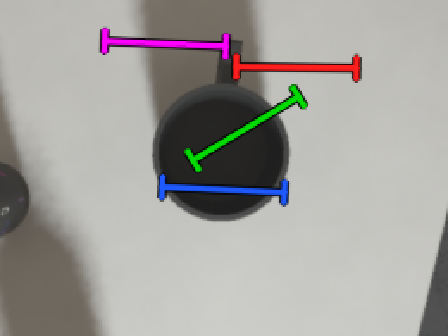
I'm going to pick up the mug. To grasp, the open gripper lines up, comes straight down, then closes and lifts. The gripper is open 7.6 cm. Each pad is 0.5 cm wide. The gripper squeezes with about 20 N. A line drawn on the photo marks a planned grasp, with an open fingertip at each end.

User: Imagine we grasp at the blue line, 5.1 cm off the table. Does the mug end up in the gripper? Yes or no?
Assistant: No
